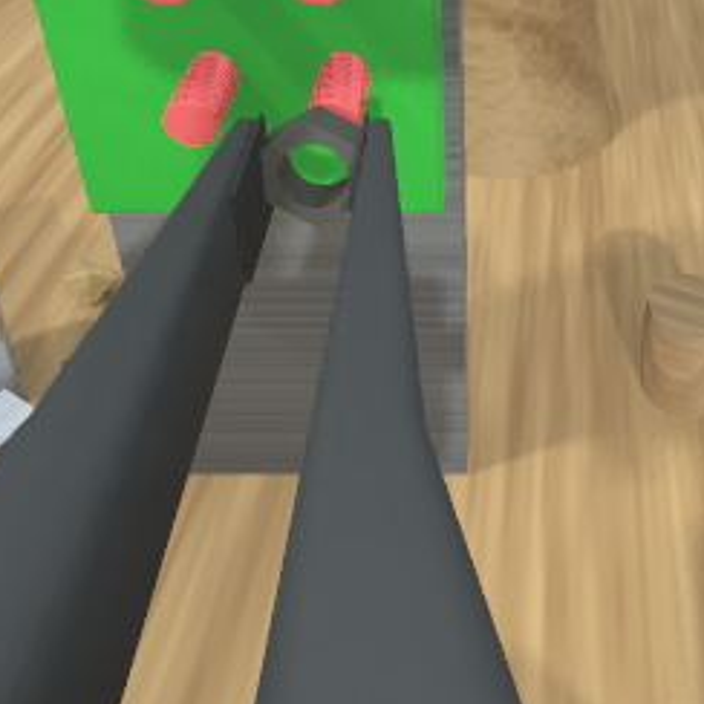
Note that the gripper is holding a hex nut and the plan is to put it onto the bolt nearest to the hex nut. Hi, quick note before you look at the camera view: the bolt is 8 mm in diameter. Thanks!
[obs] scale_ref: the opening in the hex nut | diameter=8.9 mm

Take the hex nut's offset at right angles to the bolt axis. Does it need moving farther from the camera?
Yes.

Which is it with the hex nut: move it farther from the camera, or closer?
Move it farther from the camera, 1.2 mm.

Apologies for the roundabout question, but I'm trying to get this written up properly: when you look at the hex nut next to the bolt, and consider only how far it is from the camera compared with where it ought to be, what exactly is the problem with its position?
It's too close to the camera

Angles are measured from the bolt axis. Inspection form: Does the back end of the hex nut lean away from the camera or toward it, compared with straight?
The back end leans 9° toward the camera.

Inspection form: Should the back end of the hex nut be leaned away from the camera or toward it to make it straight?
The back end should be leaned 9° away from the camera.
